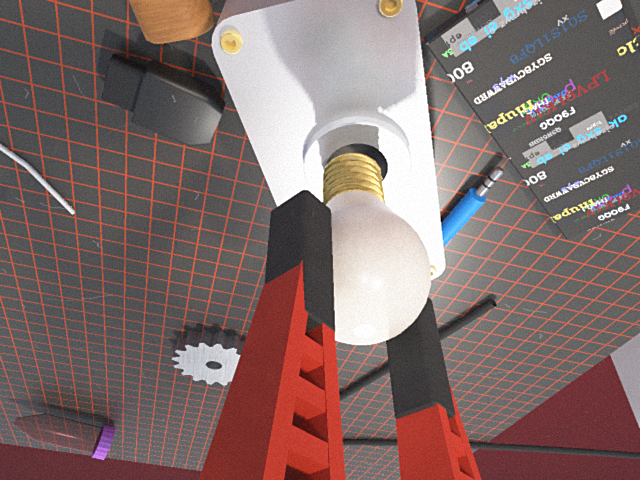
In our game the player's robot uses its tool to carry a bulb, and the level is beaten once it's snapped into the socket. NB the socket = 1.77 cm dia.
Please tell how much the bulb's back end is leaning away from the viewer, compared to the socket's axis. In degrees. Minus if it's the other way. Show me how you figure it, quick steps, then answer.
If it were straight, the bulb would be seen about 39° from end-on
It's seen about 38° from end-on
Its back end leans 39 - 38 = 1° toward the viewer, so its leading end points away from the viewer
Final answer: -1
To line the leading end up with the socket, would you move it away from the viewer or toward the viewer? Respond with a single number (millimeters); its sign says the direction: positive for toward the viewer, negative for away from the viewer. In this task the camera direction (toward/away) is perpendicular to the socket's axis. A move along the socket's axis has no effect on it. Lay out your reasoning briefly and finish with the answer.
Leading end at (351, 175), socket at (357, 169)
Gap along the axis ≈ 1.9 mm
Pushed straight in, it lands at (351, 171)
Its miss has a component of 2.5 px away from the viewer
Scale that way ≈ 2.76 px/mm
Offset = 2.5 / 2.76 = 0.9 mm
Final answer: 0.9
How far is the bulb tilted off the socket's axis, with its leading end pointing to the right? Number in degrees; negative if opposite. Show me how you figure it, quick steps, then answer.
Leading end at (351, 175)
50 mm back along its center line: (363, 320)
If it were straight, that would be at (353, 324)
The difference has a component of 10.5 px to the right
At about 4.68 px/mm, that's 10.5 / 4.68 = 2.2 mm
Its back end leans asin(2.2 / 50) = 3° that way, so its leading end points to the left
Final answer: -3
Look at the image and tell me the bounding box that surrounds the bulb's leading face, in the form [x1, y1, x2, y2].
[324, 153, 378, 196]
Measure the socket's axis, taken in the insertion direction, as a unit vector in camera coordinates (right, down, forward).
[0.04, -0.73, 0.68]
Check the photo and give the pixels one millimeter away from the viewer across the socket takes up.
2.8
